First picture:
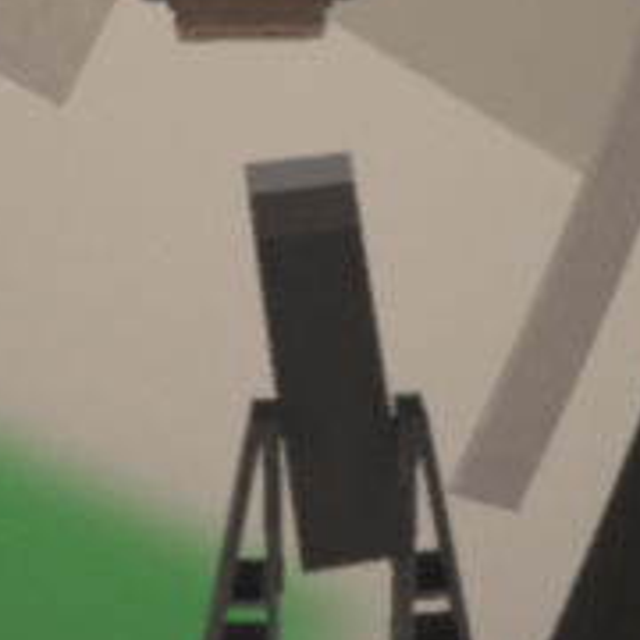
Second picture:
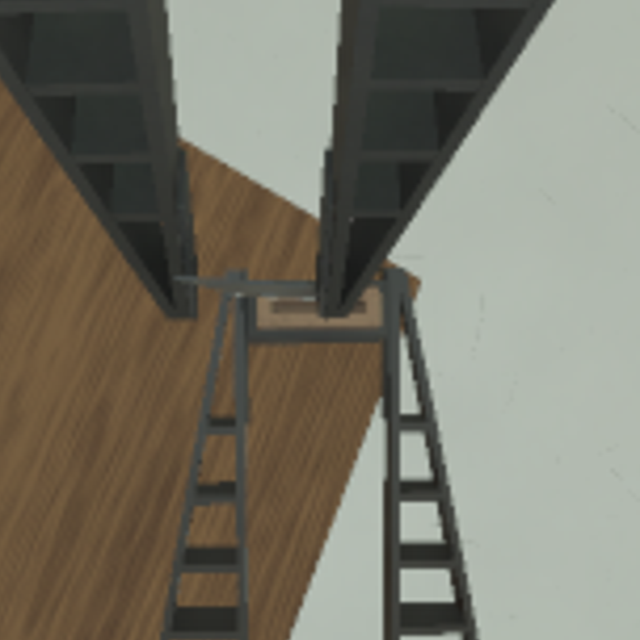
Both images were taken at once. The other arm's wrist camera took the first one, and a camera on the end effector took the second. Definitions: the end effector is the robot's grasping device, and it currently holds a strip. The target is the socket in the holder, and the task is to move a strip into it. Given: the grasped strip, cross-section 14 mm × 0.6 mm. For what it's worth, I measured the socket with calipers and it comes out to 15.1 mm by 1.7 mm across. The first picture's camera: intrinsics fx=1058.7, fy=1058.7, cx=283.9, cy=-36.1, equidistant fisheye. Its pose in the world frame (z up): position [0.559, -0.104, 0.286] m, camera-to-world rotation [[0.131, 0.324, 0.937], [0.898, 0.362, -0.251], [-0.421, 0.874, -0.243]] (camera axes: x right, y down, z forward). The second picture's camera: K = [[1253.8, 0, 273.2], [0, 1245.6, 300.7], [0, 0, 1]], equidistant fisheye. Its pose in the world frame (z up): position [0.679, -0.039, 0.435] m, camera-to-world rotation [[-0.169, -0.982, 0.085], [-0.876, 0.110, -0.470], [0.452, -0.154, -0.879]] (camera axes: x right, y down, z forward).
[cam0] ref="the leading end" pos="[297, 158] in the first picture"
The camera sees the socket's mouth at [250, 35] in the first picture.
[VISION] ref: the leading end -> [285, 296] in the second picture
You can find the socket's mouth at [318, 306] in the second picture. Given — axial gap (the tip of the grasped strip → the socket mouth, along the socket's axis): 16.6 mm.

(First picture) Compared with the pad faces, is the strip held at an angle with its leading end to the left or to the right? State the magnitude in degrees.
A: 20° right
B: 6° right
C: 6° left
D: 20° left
C
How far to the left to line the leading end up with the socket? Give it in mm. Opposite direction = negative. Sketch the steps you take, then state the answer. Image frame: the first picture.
Leading end at [297, 158], socket at [250, 35]
Gap along the axis ≈ 16.6 mm
Pushed straight in, it lands at [293, 34]
Its miss has a component of 42.6 px to the right
Scale that way ≈ 7.5 px/mm
Offset = 42.6 / 7.5 = 5.7 mm
Final answer: 5.7
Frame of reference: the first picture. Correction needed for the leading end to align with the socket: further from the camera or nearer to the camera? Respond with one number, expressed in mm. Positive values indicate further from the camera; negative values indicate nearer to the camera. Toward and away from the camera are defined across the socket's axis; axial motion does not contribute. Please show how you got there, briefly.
Leading end at [297, 158], socket at [250, 35]
Gap along the axis ≈ 16.6 mm
Pushed straight in, it lands at [293, 34]
Its miss has a component of 0.4 px further from the camera
Scale that way ≈ 2.0 px/mm
Offset = 0.4 / 2.0 = 0.2 mm
Final answer: -0.2
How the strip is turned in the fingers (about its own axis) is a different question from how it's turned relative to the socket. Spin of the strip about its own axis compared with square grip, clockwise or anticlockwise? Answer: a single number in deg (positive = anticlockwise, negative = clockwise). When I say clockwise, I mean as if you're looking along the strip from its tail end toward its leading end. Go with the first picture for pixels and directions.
-4
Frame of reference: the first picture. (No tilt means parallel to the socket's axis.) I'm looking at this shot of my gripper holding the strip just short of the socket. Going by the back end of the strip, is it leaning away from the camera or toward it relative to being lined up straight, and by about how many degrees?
Toward the camera, 3°
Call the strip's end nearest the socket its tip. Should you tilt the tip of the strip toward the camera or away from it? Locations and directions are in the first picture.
toward
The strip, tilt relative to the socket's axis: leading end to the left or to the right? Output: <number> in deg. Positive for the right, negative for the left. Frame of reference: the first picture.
-6
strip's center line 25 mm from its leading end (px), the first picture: [325, 348]
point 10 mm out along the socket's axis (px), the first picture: [252, 109]
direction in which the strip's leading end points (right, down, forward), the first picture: [-0.14, -0.91, 0.38]
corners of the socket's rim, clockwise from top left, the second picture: [271, 301], [365, 300], [366, 311], [271, 312]
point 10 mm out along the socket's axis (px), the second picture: [321, 301]
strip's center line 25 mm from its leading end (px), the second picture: [267, 290]
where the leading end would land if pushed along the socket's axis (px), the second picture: [283, 306]
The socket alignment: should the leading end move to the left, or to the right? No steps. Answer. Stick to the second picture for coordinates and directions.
right
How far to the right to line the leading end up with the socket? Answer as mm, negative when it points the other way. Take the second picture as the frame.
5.7
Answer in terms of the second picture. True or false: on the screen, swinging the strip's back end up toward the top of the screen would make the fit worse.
False
